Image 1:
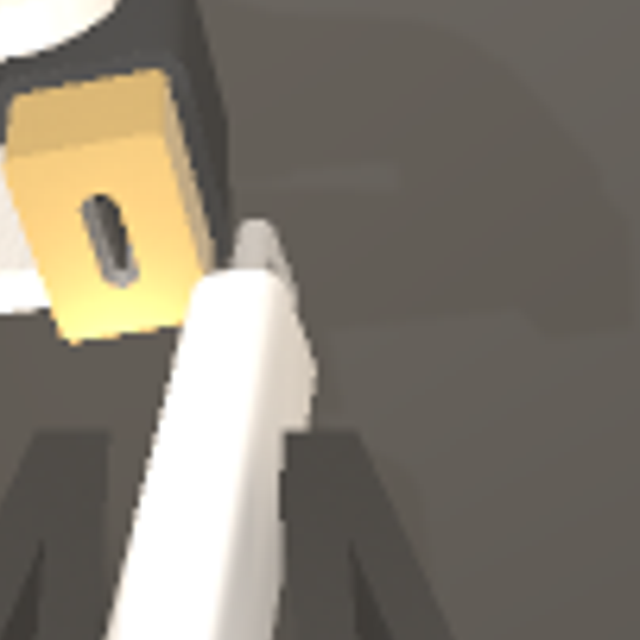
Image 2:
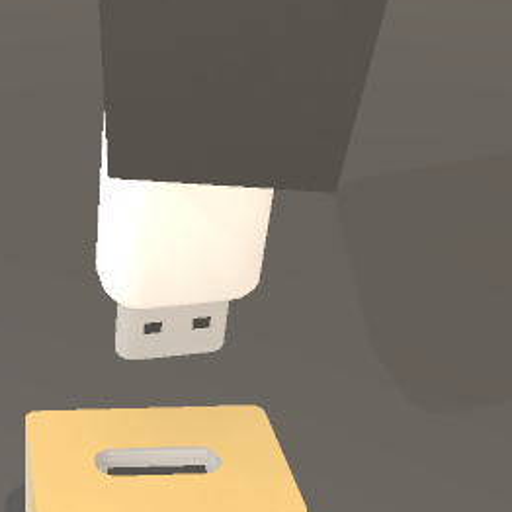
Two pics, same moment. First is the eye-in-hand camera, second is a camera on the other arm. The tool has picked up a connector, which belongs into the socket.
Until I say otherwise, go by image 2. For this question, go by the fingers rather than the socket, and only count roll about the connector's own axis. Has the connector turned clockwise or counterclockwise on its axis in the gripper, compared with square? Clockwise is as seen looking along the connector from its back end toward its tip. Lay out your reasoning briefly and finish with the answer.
Across its tip, its midline runs from (115, 352) to (221, 341)
Square in the fingers, that would run from (114, 340) to (224, 352)
So it's rolled about 18° counterclockwise
Final answer: Counterclockwise
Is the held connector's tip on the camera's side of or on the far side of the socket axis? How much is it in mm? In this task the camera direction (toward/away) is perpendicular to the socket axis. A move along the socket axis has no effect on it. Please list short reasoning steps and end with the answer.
Image 2: tip at (168, 346), socket at (157, 460)
Image 1: tip at (269, 262), socket at (110, 242)
Let g be the gap along the axis, d the offset away from image 2's camera, and s the offset to the right in image 2
s ≈ 0.2 mm
In image 2 it looks 8.4 mm out along the axis: 0.77 g + 0.64 d = 8.4
In image 1 it looks 11.1 mm across the axis (right is positive): 1.0 d + 0.07 s = 11.1
Solving: g = 1.7 mm, d = 11.1 mm
Final answer: Far side, 11.1 mm
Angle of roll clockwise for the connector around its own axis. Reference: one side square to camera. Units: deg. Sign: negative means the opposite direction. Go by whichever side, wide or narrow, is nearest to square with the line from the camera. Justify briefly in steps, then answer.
Across its tip, its midline runs from (115, 352) to (221, 341)
Square to the camera, that would run from (114, 339) to (224, 354)
So it's rolled about 20° counterclockwise
Final answer: -20
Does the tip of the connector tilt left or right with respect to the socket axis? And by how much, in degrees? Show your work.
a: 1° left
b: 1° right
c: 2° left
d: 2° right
Tip at (168, 346)
10 mm back along its center line: (179, 243)
If it were straight, that would be at (176, 231)
The difference has a component of 3.8 px right
At about 14.28 px/mm, that's 3.8 / 14.28 = 0.3 mm
Its back end leans asin(0.3 / 10) = 2° that way, so its tip points left
Final answer: c
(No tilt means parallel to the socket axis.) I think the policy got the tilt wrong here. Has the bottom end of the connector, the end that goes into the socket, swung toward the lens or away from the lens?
away
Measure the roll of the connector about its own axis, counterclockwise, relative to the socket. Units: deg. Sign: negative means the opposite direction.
6
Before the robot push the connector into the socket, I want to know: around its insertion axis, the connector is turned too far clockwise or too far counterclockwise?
Too far counterclockwise
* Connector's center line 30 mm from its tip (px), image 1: (201, 595)
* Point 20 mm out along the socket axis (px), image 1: (98, 442)
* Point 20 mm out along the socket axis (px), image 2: (175, 197)
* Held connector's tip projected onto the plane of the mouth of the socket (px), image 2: (167, 365)
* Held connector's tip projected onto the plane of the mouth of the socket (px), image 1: (268, 246)
